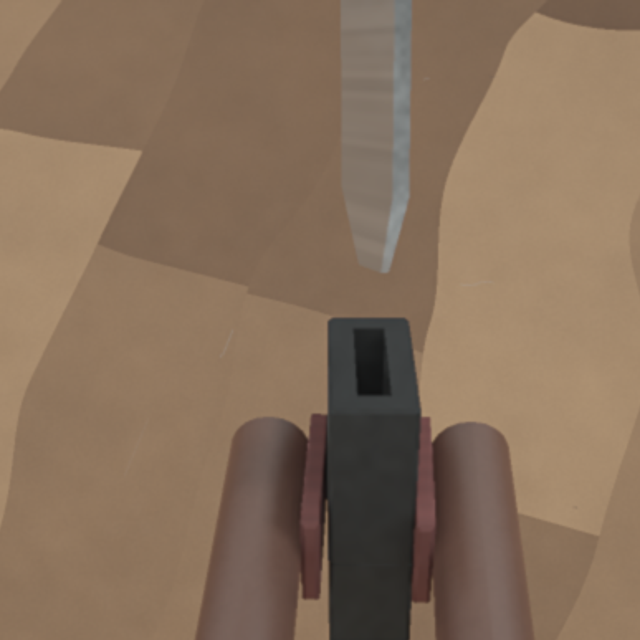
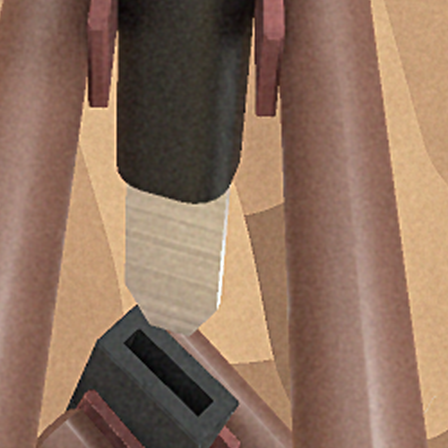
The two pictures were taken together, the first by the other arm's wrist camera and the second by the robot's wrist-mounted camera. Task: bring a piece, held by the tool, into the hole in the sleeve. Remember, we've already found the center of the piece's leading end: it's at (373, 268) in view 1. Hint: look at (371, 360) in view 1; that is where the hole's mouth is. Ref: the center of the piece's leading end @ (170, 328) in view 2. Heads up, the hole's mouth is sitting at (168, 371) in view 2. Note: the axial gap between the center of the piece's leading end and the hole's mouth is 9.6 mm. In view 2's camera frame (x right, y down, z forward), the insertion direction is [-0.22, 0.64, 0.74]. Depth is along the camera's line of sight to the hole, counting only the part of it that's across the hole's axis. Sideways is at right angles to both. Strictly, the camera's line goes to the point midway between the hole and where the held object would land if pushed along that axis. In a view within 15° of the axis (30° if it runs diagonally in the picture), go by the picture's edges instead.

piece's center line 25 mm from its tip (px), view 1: (374, 18)
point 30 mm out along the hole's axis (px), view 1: (377, 84)
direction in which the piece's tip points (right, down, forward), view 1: [0.00, 0.95, 0.32]
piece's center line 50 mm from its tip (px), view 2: (183, 63)
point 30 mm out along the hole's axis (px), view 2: (223, 273)
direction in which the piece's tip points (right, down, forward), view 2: [-0.01, 0.78, 0.63]
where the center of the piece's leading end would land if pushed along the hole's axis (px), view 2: (154, 357)
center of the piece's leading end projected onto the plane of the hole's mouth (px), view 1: (371, 347)
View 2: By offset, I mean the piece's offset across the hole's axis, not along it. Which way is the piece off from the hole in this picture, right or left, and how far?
Left, 2.7 mm
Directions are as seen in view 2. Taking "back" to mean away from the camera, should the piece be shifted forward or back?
forward
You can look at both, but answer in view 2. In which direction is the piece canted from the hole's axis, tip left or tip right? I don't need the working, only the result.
right
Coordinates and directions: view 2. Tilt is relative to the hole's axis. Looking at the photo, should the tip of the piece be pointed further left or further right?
It should be pointed further left.
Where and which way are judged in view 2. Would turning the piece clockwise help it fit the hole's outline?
Yes.
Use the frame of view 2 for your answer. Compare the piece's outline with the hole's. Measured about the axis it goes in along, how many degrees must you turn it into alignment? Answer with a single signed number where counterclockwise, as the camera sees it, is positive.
-22 degrees
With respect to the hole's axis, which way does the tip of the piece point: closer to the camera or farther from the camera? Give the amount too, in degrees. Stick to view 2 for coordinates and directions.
closer, 4 degrees
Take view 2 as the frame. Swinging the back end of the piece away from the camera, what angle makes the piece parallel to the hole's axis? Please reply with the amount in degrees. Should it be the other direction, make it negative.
-4
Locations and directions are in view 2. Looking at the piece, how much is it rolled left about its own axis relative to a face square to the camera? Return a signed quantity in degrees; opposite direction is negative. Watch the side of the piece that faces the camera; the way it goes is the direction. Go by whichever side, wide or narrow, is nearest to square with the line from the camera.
16
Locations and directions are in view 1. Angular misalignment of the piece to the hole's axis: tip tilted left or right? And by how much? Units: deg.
right, 1 degree
